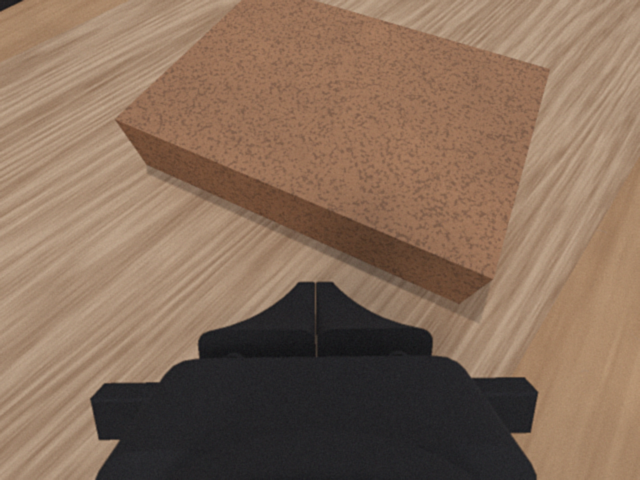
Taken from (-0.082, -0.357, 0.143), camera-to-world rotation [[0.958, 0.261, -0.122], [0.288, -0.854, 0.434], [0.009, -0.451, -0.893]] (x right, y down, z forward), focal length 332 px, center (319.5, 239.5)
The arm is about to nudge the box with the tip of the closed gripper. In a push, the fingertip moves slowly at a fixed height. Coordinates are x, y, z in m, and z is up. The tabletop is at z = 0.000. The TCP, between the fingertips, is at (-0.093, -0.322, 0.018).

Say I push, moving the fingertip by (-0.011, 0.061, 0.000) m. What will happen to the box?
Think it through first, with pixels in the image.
The push goes from (315, 301) to (331, 173).
In the image, it goes mostly up.
The center of mass is at (342, 118).
The push's line passes through the center of mass.
Pushing up, through the center of mass, slides it with almost no turn.
Answer: It slides along with almost no turn.
